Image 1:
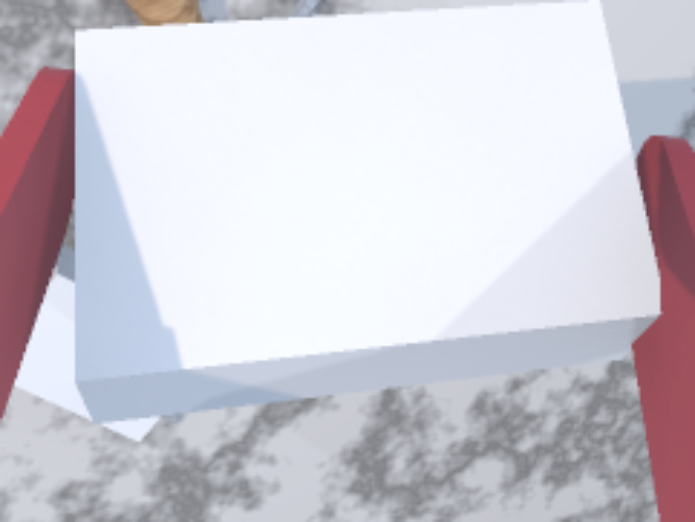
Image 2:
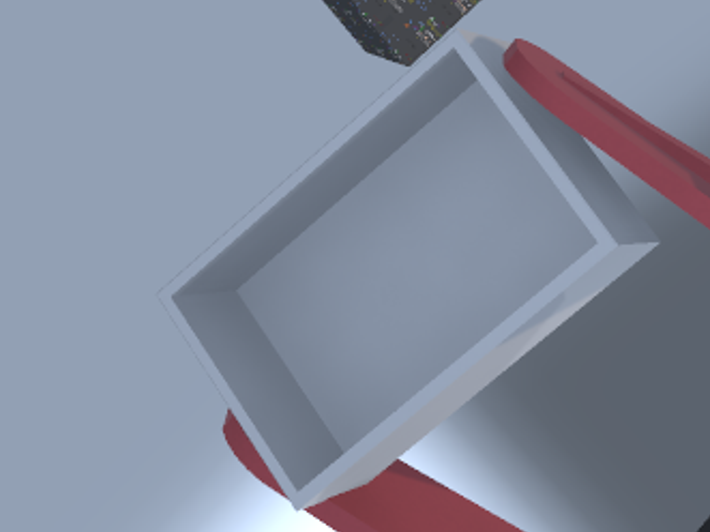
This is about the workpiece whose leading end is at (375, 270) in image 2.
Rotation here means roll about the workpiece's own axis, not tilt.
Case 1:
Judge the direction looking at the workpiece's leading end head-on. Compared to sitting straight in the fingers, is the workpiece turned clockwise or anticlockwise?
clockwise

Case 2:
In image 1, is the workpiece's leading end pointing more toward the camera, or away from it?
away

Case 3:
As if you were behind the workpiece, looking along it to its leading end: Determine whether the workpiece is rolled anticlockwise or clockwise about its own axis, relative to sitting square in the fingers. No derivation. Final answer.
anticlockwise
